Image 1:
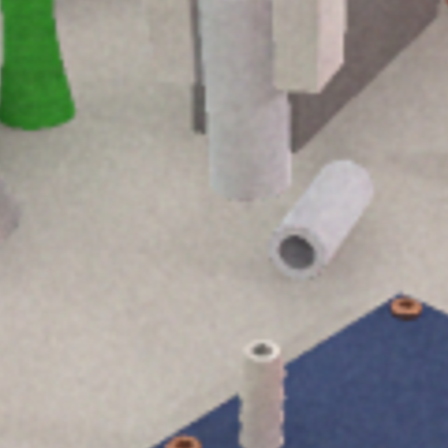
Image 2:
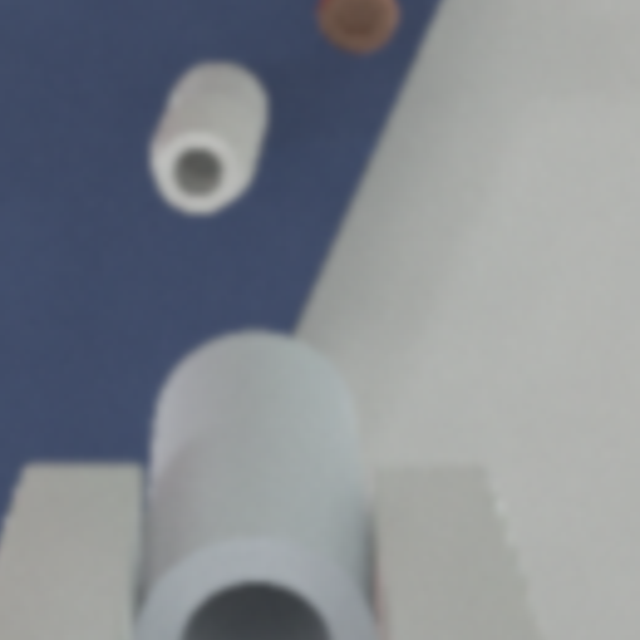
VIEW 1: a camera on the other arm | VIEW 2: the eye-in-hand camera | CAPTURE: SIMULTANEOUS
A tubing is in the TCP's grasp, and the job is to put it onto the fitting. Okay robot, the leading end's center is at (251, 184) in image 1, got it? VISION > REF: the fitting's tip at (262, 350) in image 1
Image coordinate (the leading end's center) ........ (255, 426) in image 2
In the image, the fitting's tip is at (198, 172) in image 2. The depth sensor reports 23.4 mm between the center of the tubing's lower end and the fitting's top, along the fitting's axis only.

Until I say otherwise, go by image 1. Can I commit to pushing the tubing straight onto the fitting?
Not yet. Tilt the tubing's rear end 4° to the right, pivoting on its leading end. Move the tubing 2.1 mm to the right and 10.8 mm nearer to the camera. Then slide it straight on.
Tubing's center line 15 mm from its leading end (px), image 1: (246, 91)
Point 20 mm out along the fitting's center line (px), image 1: (264, 238)
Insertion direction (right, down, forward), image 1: [0.02, 0.82, 0.57]
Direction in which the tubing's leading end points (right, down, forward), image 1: [0.08, 0.84, 0.54]
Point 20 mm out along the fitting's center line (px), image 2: (169, 258)
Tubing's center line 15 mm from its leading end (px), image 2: (255, 524)
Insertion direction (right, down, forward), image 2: [0.07, -0.22, 0.97]
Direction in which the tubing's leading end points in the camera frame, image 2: [0.00, -0.22, 0.98]
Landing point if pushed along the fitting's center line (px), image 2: (278, 305)
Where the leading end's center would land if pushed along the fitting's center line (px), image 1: (250, 313)
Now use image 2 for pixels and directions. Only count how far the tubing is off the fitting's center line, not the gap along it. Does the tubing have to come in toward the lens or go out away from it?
in
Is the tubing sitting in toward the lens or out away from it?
out
